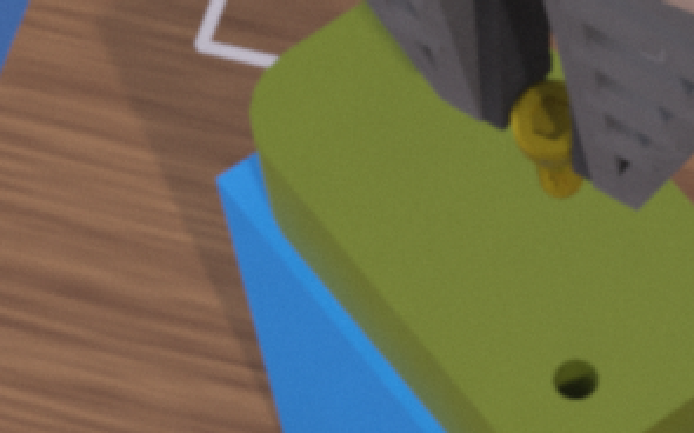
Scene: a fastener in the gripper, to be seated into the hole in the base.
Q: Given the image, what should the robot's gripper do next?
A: Tilt the fastener's top 22° to the far side, pivoting on its tip. Move the fastener 0.9 mm right and 0.6 mm to the near side. Then guide it straight in.
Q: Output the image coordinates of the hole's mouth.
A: (576,379)
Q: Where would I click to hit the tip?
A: (561,176)
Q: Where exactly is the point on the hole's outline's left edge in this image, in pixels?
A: (553,380)
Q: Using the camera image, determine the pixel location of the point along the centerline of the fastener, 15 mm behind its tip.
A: (555,142)
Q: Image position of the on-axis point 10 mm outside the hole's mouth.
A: (575,331)
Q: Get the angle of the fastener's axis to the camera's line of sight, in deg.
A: 10
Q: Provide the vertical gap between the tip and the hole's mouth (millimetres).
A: 36.7
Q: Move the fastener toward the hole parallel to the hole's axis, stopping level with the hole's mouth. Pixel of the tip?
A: (566,374)
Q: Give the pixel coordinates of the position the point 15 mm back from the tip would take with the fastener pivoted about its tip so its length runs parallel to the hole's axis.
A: (558,76)
